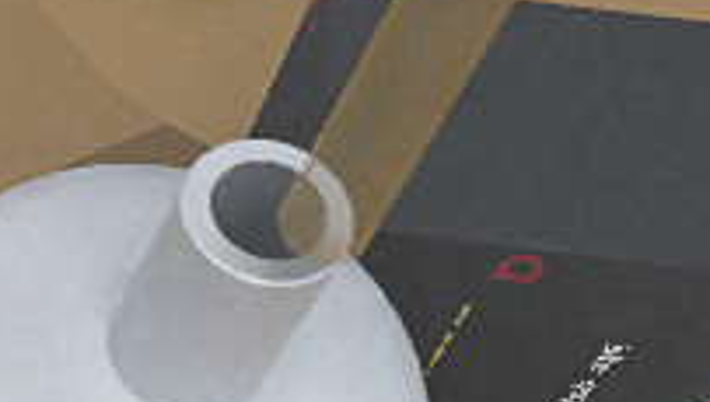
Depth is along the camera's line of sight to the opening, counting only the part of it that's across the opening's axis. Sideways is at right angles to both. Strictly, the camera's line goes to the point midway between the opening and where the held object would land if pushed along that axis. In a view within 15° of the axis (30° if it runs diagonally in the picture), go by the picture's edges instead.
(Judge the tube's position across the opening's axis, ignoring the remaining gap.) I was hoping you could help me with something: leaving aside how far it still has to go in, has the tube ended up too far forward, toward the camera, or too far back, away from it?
forward
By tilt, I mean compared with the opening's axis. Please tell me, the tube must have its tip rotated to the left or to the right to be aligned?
To the left.
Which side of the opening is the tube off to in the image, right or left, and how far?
Right, 6.3 mm
